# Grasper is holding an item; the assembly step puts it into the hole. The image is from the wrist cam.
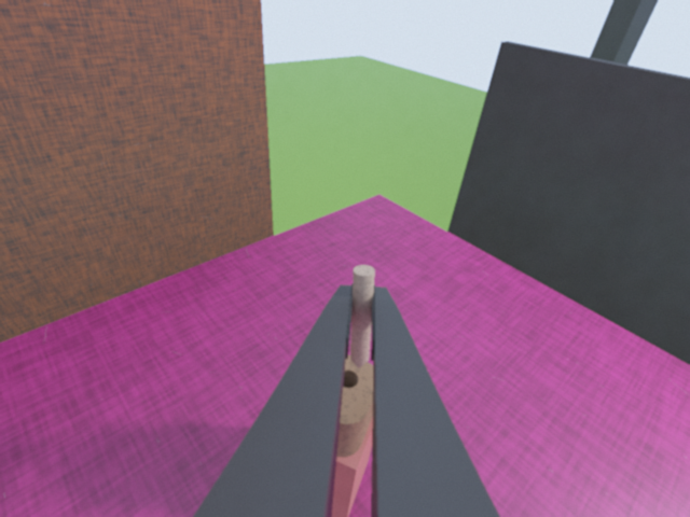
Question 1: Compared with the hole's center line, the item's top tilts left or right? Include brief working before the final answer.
Lower end at (359, 366)
30 mm back along its center line: (362, 308)
If it were straight, that would be at (366, 317)
The difference has a component of 5.5 px left
At about 2.59 px/mm, that's 5.5 / 2.59 = 2.1 mm
Its top leans asin(2.1 / 30) = 4° that way, so its lower end points right
Final answer: Left
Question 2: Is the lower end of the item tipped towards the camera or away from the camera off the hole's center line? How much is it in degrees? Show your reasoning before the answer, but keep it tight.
If it were straight, the item would be seen about 37° from end-on
It's seen about 46° from end-on
Its top leans 46 - 37 = 9° away from the camera, so its lower end points towards the camera
Final answer: 9° towards
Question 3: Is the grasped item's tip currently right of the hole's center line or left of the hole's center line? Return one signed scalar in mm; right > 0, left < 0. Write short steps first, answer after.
Lower end at (359, 366), hole at (348, 378)
Gap along the axis ≈ 9.9 mm
Pushed straight in, it lands at (357, 379)
Its miss has a component of 8.8 px right
Scale that way ≈ 2.25 px/mm
Offset = 8.8 / 2.25 = 3.9 mm
Final answer: +3.9
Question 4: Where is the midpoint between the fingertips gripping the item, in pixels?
(362, 293)
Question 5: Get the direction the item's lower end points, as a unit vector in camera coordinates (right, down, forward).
[-0.03, 0.88, 0.48]
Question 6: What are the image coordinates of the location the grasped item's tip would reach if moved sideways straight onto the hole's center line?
(349, 365)
